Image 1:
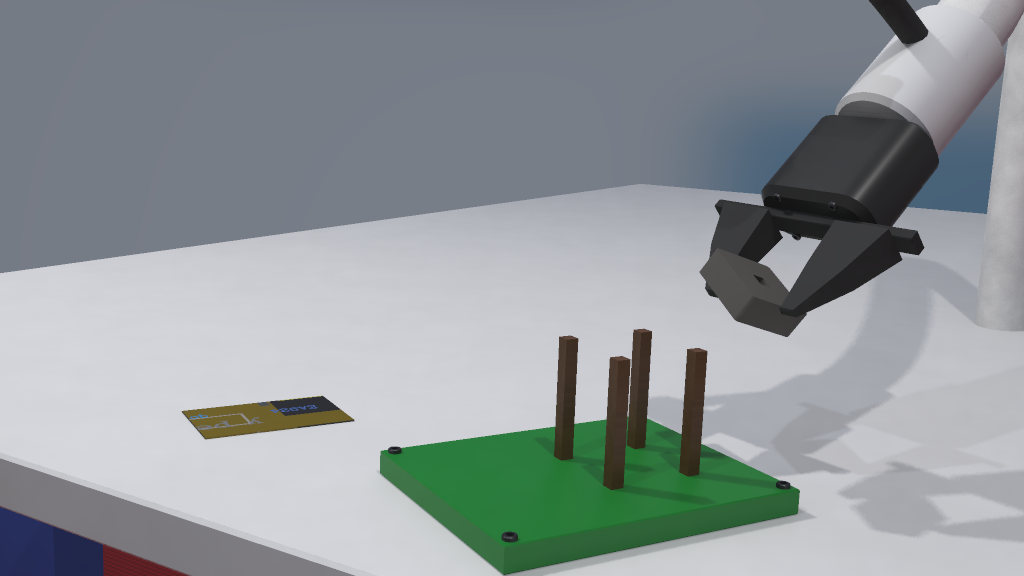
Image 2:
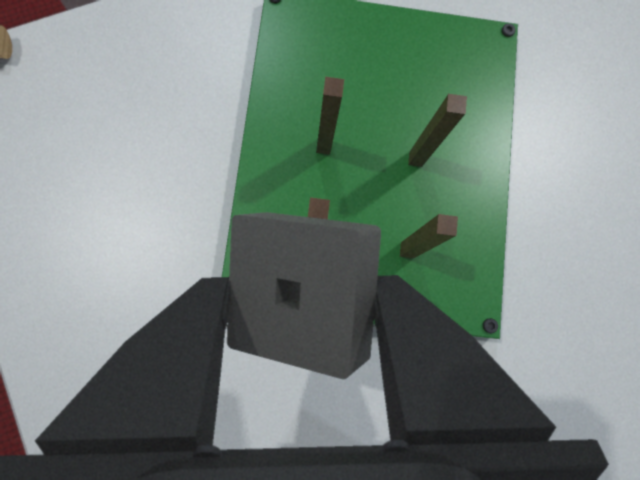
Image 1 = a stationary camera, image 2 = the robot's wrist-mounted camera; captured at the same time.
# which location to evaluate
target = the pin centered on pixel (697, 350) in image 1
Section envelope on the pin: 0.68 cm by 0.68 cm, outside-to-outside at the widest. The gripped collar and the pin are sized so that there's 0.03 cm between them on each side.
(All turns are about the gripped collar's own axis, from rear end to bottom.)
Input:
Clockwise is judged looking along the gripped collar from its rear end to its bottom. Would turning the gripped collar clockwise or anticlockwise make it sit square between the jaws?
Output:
Anticlockwise
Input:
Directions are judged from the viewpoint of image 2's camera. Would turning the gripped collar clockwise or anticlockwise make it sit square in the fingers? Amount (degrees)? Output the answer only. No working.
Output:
5° anticlockwise
